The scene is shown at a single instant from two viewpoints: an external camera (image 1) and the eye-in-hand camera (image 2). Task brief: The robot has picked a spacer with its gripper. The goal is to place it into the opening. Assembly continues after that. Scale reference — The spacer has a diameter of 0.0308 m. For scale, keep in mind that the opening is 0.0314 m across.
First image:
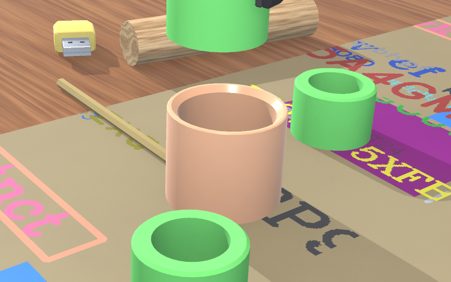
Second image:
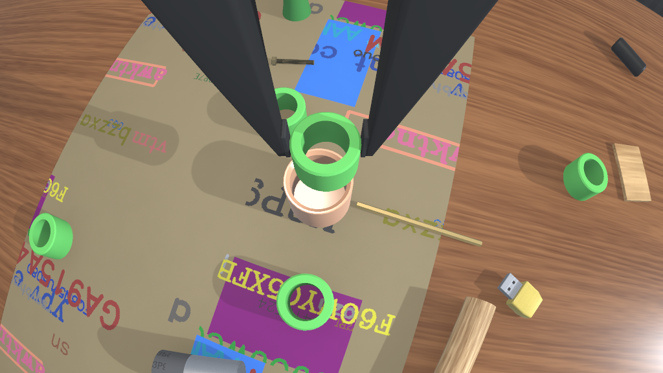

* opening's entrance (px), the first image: (227, 106)
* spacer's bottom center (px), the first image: (217, 33)
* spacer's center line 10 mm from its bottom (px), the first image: (218, 2)
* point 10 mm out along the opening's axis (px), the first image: (229, 77)
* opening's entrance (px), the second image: (318, 179)
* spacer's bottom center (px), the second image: (326, 161)
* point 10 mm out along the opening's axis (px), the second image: (317, 173)
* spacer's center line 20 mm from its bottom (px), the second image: (325, 142)
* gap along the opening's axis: 23 mm
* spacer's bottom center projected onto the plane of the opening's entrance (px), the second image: (326, 178)
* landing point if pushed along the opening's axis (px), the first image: (213, 103)
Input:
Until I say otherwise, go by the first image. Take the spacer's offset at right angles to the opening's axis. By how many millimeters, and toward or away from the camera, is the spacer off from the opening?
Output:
2 mm away from the camera.
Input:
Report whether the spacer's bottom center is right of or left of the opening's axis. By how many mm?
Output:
left, 4 mm
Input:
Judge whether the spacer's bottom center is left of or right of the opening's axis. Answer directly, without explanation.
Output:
left
